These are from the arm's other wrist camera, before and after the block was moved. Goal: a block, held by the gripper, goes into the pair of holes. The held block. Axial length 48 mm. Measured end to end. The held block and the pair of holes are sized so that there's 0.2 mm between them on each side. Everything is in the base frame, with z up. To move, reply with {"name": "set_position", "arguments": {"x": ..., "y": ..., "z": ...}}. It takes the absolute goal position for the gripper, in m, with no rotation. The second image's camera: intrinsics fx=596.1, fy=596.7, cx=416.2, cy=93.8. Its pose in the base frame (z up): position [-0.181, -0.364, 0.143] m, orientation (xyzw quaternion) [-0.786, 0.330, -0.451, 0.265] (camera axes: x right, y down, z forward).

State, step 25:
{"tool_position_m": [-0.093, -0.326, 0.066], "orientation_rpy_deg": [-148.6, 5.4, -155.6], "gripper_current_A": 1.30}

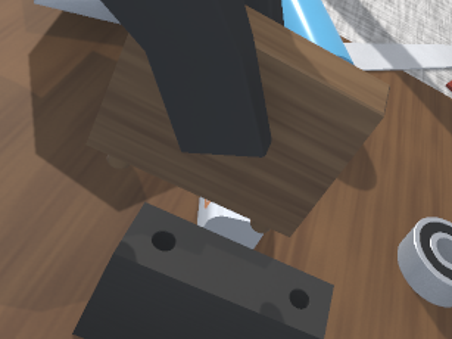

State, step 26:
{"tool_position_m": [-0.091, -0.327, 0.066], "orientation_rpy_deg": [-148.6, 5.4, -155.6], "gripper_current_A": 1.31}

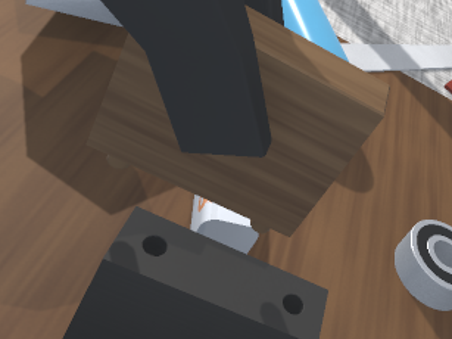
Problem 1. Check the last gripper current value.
1.31 A
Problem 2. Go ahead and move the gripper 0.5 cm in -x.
{"name": "set_position", "arguments": {"x": -0.096, "y": -0.327, "z": 0.066}}
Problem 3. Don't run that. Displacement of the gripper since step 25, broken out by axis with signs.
[0.002, -0.001, 0.000]
